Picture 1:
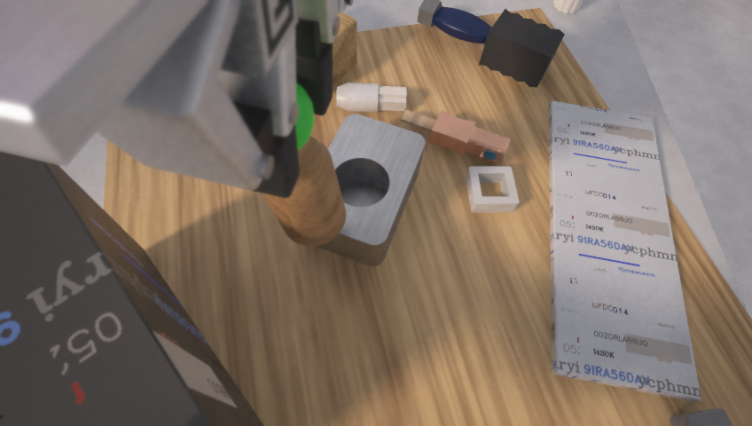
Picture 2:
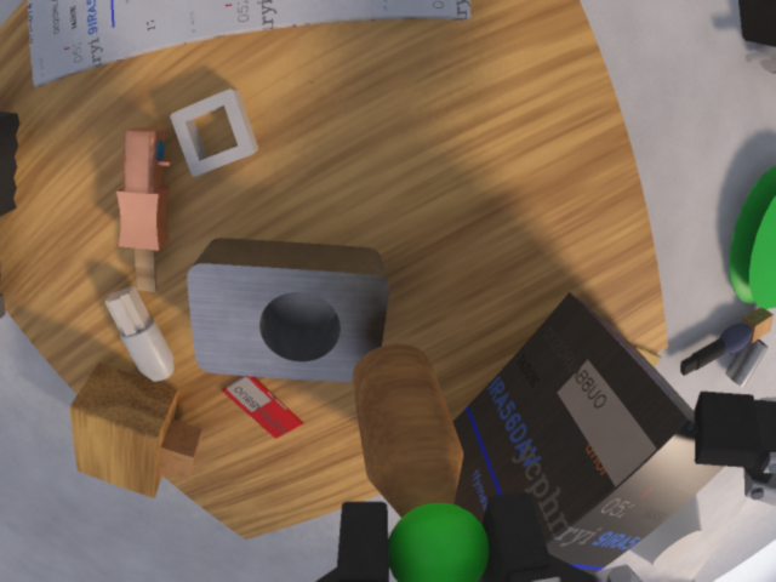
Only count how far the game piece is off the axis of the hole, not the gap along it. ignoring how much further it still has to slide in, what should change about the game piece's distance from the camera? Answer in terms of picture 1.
make it farther
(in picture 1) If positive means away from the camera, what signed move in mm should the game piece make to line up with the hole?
+22.5 mm
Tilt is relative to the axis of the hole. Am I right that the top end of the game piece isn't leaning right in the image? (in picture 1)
Yes
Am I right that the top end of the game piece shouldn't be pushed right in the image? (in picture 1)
No
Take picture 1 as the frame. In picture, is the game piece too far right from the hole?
No
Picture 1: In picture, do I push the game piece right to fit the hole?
Yes
